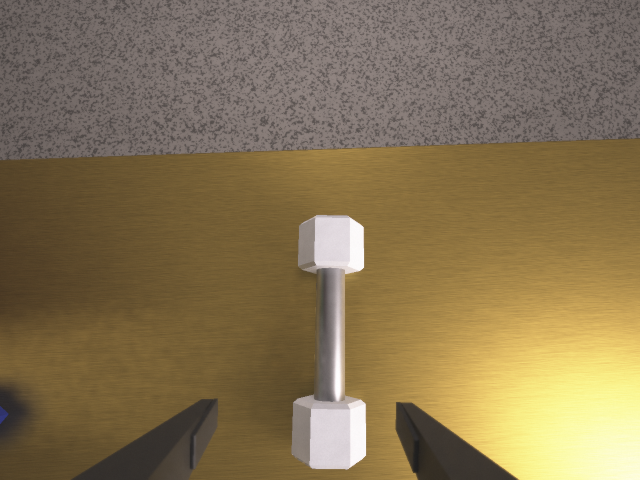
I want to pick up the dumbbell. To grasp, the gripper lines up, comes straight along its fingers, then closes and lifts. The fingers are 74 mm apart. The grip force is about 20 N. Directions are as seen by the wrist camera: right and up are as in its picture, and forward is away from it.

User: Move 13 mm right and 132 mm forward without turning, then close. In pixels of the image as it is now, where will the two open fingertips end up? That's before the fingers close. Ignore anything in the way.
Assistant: (281, 332) and (377, 334)

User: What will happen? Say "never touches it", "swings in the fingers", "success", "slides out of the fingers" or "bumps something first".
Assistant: slides out of the fingers

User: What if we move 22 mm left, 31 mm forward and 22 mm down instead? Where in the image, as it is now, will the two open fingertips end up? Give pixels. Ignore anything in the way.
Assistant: (191, 428) and (339, 430)

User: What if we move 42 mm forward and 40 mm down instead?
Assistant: (239, 451) and (379, 453)
